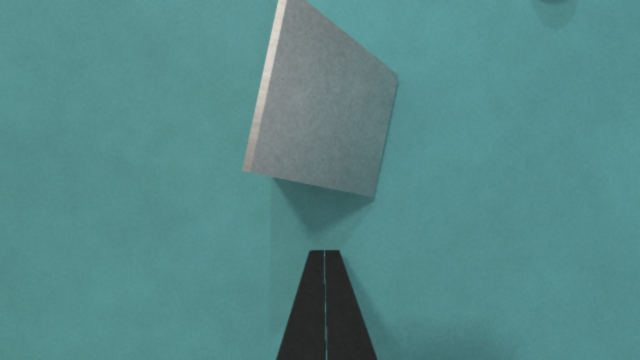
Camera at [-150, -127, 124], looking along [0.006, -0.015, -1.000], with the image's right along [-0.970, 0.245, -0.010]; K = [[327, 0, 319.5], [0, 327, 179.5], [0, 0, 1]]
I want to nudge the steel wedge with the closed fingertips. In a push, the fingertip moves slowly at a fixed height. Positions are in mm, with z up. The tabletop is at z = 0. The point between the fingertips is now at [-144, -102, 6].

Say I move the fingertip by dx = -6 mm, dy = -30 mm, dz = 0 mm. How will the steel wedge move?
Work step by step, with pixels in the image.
The push goes from [324, 256] to [321, 171].
In the image, it goes mostly up.
The center of mass is at [318, 114]. Projected to the push's height, it's at [319, 120].
The push's line passes through the center of mass.
Pushing up, through the center of mass, slides it with almost no turn.
Answer: It slides along with almost no turn.
